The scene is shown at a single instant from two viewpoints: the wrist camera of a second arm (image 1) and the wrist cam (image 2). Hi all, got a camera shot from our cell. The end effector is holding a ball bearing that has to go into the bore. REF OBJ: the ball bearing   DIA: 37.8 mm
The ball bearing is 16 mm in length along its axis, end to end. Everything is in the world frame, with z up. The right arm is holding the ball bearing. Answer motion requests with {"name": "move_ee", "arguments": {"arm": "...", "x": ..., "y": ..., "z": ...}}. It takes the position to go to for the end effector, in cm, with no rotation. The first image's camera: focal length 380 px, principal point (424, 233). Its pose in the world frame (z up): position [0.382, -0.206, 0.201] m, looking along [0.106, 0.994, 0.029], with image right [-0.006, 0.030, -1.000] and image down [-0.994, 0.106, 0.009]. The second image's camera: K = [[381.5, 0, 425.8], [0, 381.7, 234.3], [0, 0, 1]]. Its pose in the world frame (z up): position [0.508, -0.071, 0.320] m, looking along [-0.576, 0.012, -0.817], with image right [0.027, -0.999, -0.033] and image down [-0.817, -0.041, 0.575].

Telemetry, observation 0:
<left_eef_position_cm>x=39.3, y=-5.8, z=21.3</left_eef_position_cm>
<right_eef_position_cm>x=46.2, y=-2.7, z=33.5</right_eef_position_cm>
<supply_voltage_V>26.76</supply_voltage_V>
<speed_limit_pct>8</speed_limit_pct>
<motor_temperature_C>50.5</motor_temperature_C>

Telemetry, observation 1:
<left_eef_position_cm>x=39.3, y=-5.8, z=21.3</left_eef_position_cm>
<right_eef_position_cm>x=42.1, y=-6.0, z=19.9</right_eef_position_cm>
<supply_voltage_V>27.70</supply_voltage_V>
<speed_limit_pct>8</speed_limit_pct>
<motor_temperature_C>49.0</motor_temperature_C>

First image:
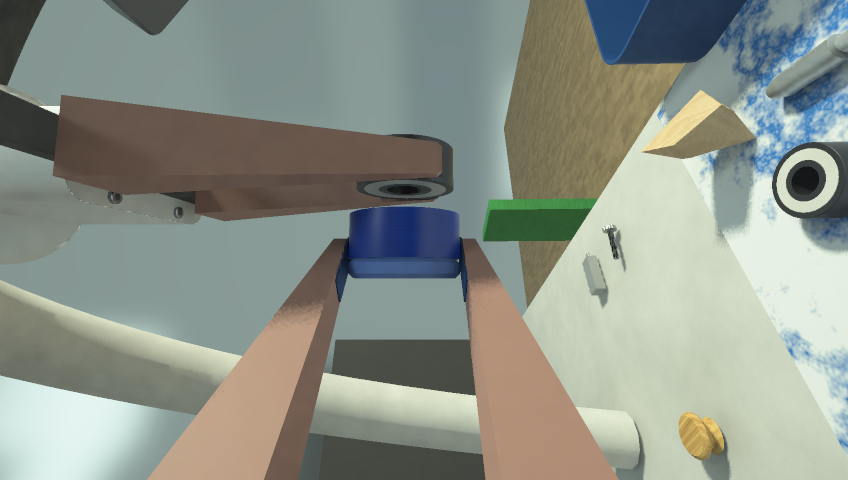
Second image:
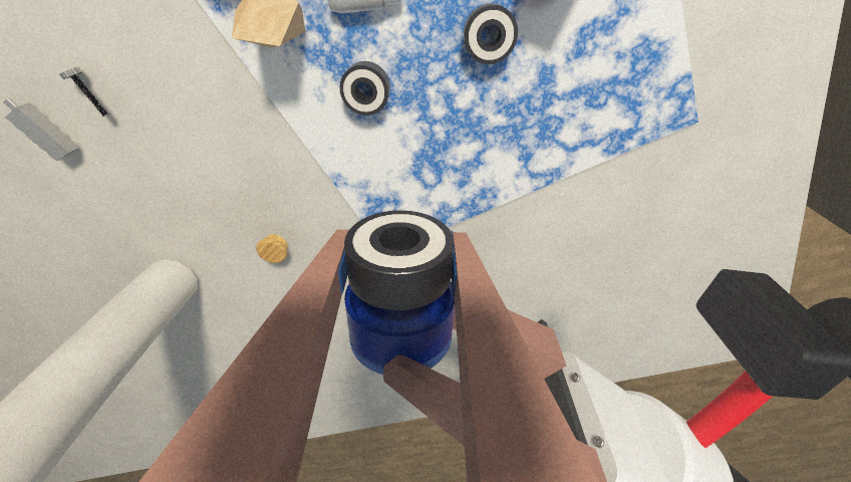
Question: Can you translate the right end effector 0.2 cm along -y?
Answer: {"name": "move_ee", "arguments": {"arm": "right", "x": 42.1, "y": -6.2, "z": 19.9}}

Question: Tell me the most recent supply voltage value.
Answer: 27.70 V
